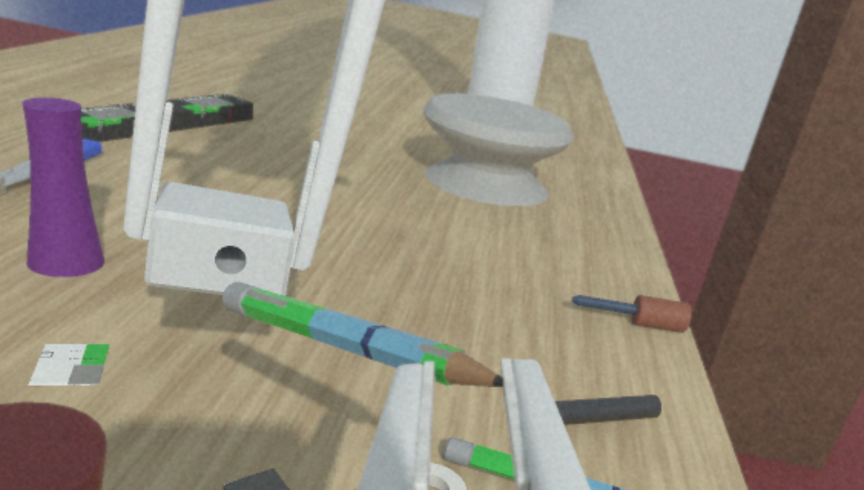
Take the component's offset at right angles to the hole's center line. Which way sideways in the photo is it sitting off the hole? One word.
right
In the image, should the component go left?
Yes
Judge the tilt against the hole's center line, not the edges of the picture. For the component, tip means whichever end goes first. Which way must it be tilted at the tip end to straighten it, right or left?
right
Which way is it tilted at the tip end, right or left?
left
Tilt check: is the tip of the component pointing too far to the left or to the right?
left
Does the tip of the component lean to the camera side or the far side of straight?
It leans to the far side, by 9°.
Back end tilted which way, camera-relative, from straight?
Toward the camera.
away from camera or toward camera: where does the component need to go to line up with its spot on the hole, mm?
toward camera, 0.9 mm
